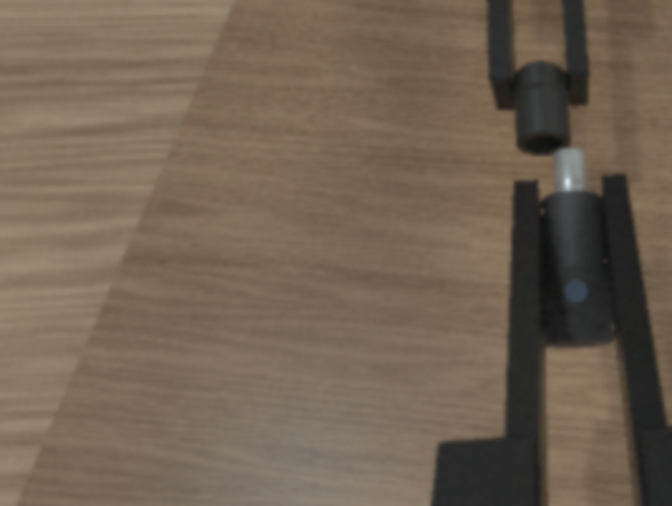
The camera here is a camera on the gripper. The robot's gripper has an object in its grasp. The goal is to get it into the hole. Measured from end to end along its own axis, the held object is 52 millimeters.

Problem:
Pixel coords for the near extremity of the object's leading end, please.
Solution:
(569, 148)
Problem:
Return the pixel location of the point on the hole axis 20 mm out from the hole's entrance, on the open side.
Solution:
(547, 209)
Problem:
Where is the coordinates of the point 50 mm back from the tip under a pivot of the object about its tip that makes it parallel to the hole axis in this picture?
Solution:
(580, 333)
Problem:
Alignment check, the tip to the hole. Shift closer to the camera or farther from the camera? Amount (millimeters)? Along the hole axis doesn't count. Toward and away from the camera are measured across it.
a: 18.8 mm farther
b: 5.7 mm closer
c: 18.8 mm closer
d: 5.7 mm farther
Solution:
d
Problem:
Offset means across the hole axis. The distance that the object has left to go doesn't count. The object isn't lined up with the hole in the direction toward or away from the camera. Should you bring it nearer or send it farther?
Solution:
Farther
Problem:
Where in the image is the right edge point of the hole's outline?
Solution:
(562, 143)
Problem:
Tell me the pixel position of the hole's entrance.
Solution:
(543, 144)
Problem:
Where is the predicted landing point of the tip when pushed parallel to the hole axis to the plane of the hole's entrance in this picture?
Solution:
(567, 134)
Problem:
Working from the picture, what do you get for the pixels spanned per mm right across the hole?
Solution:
3.5
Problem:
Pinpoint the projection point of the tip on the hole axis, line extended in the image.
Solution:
(544, 164)
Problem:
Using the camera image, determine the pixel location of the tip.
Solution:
(569, 154)
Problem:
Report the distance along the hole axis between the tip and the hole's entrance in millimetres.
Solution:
6.2 mm
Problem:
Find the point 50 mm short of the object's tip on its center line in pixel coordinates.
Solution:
(578, 335)
